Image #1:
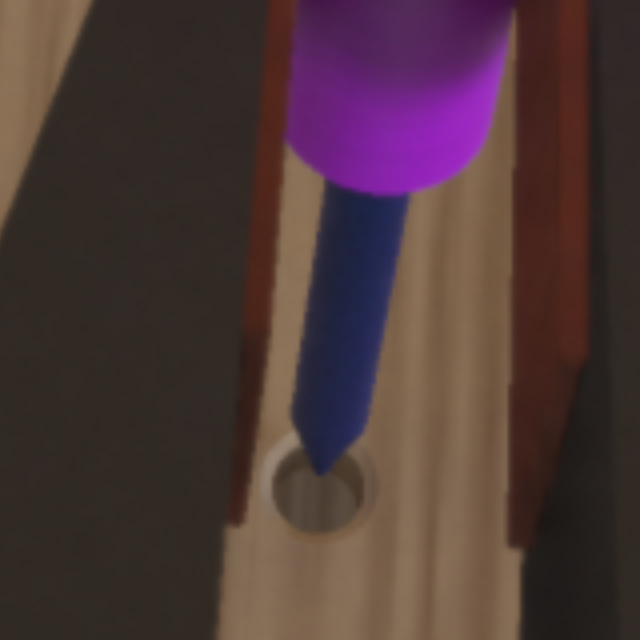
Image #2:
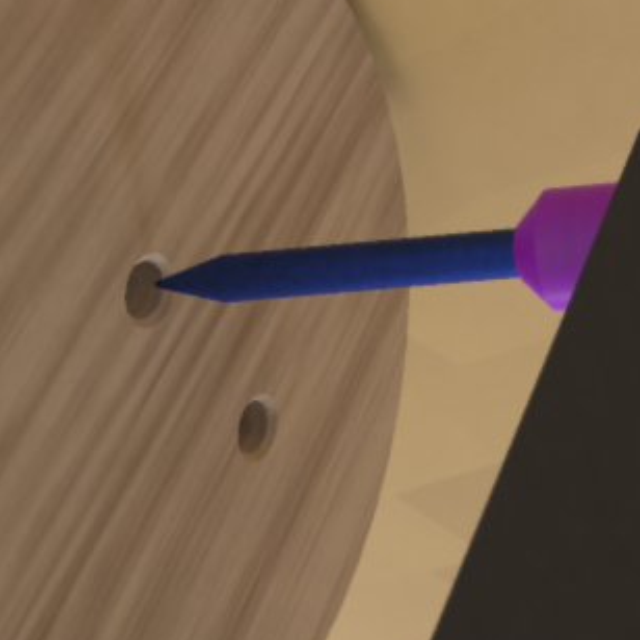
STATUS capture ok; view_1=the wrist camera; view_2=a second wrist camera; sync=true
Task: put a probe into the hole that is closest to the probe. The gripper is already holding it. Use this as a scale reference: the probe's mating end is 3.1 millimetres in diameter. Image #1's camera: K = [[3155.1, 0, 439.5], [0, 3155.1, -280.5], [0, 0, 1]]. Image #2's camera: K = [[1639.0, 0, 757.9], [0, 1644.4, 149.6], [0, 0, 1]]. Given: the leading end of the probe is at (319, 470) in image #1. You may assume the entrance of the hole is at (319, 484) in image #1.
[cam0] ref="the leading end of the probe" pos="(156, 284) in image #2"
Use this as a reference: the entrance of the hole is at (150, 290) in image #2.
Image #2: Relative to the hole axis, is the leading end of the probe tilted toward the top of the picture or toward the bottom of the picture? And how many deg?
11° down
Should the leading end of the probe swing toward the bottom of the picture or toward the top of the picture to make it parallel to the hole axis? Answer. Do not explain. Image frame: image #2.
Up
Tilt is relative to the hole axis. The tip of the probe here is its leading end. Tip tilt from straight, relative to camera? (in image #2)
7° toward the camera.
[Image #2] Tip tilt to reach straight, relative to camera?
7° away from the camera.
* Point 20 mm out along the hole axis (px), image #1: (353, 331)
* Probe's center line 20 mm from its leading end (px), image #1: (365, 198)
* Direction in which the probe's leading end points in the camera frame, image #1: [-0.11, 0.66, 0.74]
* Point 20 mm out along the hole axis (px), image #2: (431, 323)
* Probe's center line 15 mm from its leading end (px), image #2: (380, 264)
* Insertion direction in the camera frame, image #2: [-0.95, -0.07, 0.30]
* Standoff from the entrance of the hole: 0.2 mm
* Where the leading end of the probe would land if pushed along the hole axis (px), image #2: (154, 284)
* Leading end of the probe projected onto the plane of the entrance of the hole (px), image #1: (319, 472)
